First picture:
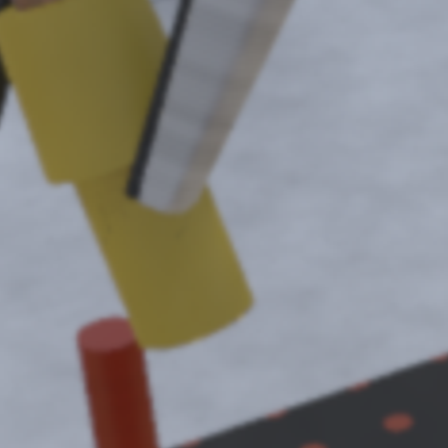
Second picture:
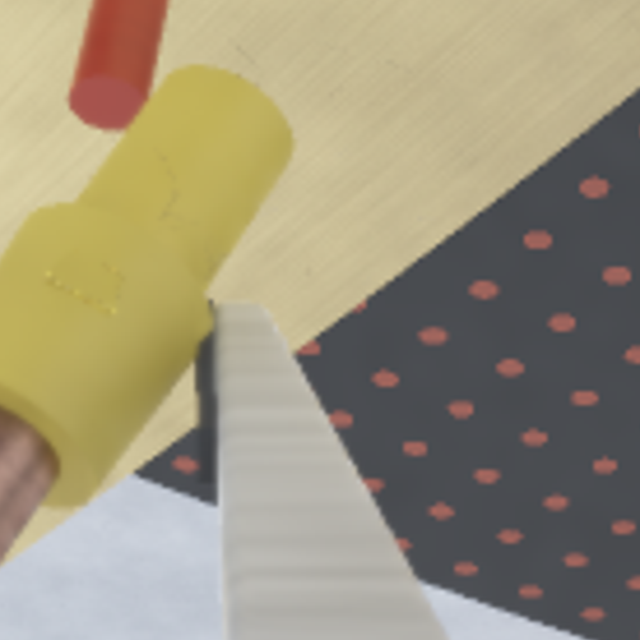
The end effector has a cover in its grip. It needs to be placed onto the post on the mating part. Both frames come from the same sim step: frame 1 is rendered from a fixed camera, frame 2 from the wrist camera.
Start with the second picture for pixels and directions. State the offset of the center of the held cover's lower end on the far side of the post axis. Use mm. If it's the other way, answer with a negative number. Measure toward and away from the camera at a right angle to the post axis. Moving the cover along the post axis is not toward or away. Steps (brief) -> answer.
The second picture: leading end at (227, 120), post at (107, 104)
The first picture: leading end at (198, 324), post at (108, 333)
Let g be the gap along the axis, d the offset away from the second picture's camera, and s the offset to the right in the second picture
s ≈ 9.7 mm
In the second picture it looks -0.8 mm out along the axis: 0.75 g + 0.67 d - 0.03 s = -0.8
In the first picture it looks -0.6 mm out along the axis: 0.87 g - 0.28 d - 0.4 s = -0.6
Solving: g = 2.6 mm, d = -3.7 mm
Answer: -3.7
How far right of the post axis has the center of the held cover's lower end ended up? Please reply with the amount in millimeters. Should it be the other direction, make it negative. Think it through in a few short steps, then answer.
Leading end at (227, 120), post at (107, 104)
Gap along the axis ≈ 2.5 mm
Pushed straight on, it lands at (231, 97)
Its miss has a component of 120.1 px right
Scale that way ≈ 12.43 px/mm
Offset = 120.1 / 12.43 = 9.7 mm
Answer: 9.7
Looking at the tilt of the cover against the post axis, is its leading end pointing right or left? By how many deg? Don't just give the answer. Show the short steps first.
Leading end at (227, 120)
30 mm back along its center line: (36, 395)
If it were straight, that would be at (174, 433)
The difference has a component of 142.1 px left
At about 14.28 px/mm, that's 142.1 / 14.28 = 10.0 mm
Its back end leans asin(10.0 / 30) = 19° that way, so its leading end points right
Answer: 19° right
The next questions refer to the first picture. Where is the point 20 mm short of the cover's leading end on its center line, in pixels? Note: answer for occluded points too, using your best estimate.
(120, 134)
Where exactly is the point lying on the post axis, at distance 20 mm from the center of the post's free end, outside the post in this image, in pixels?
(78, 151)
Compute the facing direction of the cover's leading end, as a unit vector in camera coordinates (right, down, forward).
[0.36, 0.91, 0.23]
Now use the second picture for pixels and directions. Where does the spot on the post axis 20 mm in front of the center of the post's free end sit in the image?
(64, 297)
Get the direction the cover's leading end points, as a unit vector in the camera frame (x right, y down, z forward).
[0.46, -0.62, 0.64]
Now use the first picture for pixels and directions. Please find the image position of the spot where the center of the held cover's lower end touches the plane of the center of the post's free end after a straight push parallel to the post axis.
(201, 346)
